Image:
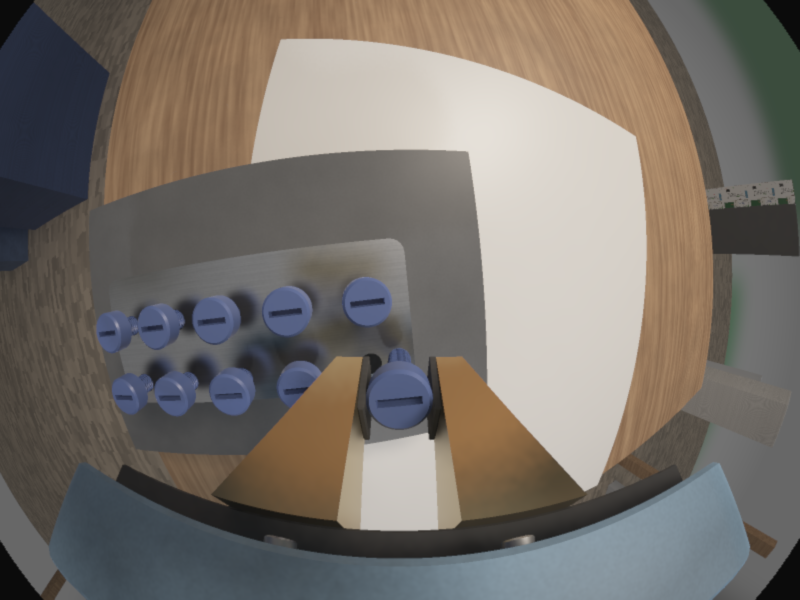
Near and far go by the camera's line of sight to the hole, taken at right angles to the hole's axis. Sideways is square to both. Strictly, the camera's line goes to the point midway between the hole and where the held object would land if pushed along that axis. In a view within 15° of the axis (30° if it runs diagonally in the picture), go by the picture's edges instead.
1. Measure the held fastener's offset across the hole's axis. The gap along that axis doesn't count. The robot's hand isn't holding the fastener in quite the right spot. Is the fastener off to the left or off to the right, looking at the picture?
It's off to the right.
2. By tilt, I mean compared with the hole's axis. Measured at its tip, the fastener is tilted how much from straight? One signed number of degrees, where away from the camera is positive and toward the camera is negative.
+8°
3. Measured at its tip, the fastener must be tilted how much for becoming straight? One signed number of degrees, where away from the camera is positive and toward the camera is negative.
-8°
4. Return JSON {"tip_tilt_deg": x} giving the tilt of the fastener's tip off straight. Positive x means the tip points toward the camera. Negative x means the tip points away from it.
{"tip_tilt_deg": -8}
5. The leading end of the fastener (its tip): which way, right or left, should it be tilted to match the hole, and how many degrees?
Left, 9°
